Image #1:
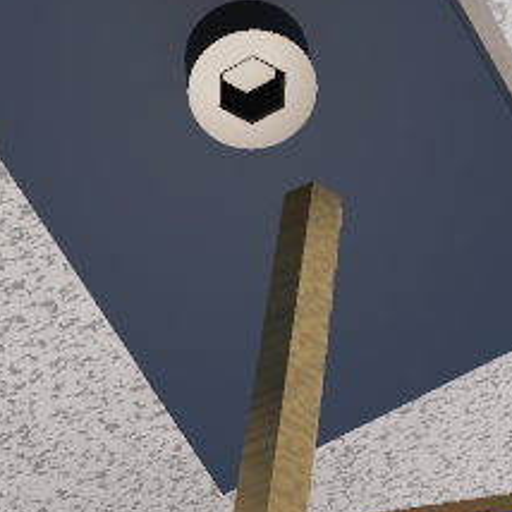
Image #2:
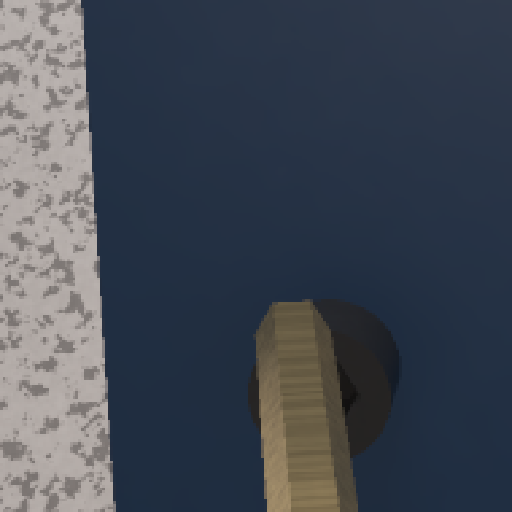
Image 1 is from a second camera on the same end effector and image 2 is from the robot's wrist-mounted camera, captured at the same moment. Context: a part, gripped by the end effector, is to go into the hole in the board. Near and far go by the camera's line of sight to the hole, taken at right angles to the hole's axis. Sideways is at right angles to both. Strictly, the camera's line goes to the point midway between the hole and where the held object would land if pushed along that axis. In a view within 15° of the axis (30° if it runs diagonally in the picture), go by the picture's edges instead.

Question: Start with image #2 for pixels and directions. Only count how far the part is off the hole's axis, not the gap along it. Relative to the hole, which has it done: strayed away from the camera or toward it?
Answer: toward

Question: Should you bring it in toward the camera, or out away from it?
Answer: Out away from it

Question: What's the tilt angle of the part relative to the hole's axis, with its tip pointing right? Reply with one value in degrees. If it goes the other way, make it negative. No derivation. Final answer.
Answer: -10

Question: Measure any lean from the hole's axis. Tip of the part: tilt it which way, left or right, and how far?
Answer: 10° to the right
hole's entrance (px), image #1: [252, 90]
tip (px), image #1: [312, 207]
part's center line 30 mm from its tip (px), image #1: [281, 436]
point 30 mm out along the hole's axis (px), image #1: [284, 264]
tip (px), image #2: [292, 331]
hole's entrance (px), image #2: [319, 397]
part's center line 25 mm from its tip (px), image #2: [308, 474]
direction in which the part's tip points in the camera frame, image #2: [-0.17, -0.30, 0.94]
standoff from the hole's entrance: 8 mm
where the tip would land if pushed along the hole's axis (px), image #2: [309, 294]
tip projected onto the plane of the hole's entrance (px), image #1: [303, 163]

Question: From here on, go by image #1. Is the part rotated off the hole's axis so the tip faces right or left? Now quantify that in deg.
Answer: right, 10°
